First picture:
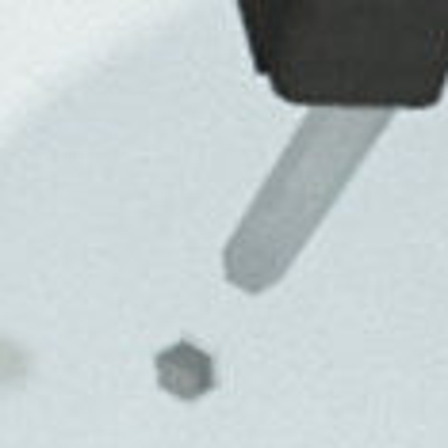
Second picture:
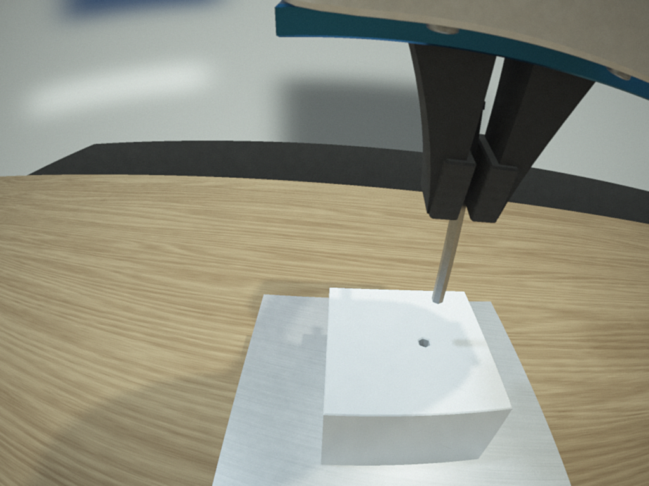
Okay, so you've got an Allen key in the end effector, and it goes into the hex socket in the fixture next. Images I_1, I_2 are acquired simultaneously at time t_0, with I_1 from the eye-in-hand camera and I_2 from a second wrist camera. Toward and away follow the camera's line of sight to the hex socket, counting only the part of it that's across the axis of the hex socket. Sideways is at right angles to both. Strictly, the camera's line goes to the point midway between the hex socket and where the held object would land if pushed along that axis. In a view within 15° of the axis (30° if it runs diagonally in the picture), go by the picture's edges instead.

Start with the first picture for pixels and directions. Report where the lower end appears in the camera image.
(250, 267)

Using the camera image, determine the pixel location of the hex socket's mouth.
(186, 367)

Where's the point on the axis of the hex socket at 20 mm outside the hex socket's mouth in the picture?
(272, 247)

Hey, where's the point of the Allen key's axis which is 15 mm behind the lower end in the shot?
(326, 149)

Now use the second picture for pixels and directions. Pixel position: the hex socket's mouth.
(424, 342)

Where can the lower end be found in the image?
(436, 300)

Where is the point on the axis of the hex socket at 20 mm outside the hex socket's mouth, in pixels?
(437, 293)

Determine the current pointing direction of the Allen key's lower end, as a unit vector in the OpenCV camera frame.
[-0.03, 0.86, 0.50]

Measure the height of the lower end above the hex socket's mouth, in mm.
17.2 mm

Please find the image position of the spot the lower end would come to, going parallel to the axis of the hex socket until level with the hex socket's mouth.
(426, 341)

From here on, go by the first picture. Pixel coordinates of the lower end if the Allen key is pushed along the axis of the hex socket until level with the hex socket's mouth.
(178, 369)

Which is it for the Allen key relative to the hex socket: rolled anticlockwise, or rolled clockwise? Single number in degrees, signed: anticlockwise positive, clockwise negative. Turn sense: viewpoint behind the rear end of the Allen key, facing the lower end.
-0.9

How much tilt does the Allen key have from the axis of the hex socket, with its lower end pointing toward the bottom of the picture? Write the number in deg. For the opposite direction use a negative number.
1.2

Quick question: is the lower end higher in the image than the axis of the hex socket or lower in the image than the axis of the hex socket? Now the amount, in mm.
Lower, 0.1 mm

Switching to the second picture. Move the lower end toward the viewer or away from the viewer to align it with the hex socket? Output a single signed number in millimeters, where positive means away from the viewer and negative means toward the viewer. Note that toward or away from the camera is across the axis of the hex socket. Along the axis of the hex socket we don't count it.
-0.3

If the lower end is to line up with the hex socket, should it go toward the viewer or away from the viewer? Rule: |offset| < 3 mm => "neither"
neither

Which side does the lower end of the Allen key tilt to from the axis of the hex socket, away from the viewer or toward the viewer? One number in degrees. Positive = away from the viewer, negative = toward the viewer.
1.1
